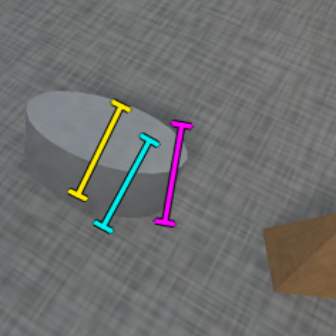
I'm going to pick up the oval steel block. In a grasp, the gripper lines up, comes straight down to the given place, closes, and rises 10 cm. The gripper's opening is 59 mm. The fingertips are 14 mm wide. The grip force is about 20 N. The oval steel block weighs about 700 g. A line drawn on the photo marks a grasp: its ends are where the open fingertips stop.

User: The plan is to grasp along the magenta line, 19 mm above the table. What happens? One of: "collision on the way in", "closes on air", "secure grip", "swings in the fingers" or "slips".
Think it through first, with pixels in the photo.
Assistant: Open fingertips: [164, 222] and [181, 124]
Way in: clear.
The fingers overlap it by 19 mm from their tips.
They meet a corner or a slope.
That's too steep for friction to hold.
Answer: slips
